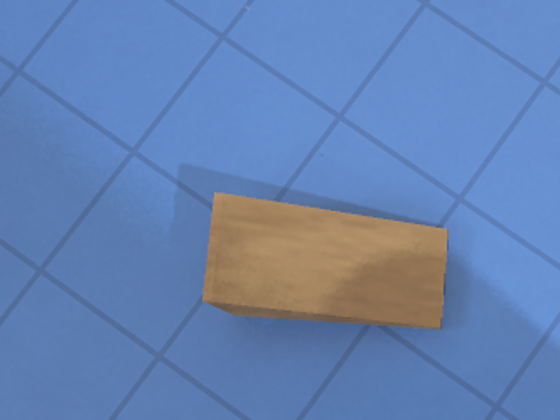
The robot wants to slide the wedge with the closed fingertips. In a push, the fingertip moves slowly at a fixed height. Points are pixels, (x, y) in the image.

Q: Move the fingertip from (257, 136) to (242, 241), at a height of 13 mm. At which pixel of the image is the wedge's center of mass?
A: (309, 265)

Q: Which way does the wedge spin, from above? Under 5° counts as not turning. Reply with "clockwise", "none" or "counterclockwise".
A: counterclockwise
